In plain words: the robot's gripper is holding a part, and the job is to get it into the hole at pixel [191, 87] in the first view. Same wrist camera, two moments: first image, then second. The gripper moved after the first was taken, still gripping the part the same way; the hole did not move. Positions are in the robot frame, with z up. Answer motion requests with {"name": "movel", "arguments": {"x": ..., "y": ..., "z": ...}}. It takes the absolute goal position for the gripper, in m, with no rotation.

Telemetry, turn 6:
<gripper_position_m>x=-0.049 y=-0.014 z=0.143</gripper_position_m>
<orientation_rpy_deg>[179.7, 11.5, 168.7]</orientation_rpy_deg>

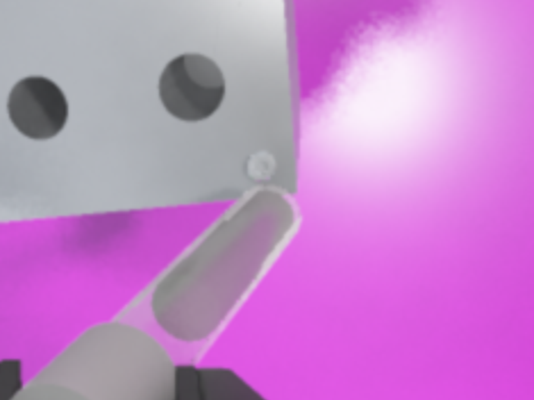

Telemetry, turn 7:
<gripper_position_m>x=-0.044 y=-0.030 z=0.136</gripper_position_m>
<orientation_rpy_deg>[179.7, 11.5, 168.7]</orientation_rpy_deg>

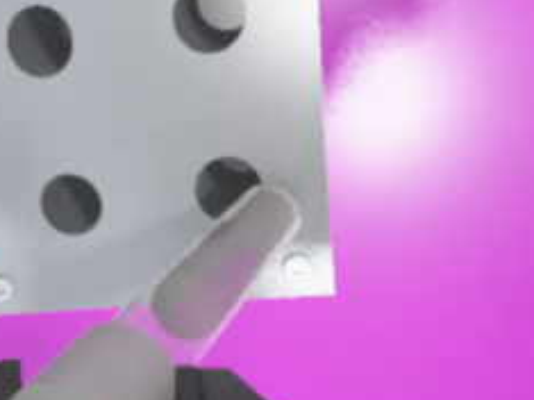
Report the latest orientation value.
[179.7, 11.5, 168.7]
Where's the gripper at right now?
x=-0.044 y=-0.030 z=0.136
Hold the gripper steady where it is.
{"name": "movel", "arguments": {"x": -0.044, "y": -0.030, "z": 0.136}}
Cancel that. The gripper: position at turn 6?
x=-0.049 y=-0.014 z=0.143
